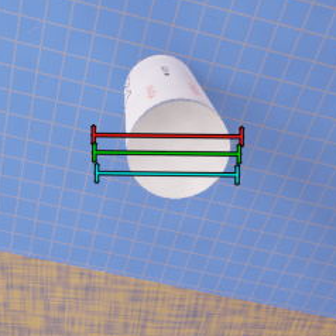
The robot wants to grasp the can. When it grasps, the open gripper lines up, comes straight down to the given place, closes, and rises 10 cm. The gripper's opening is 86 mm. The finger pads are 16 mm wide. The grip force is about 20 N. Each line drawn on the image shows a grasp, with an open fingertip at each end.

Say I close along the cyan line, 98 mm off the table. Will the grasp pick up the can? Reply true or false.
false
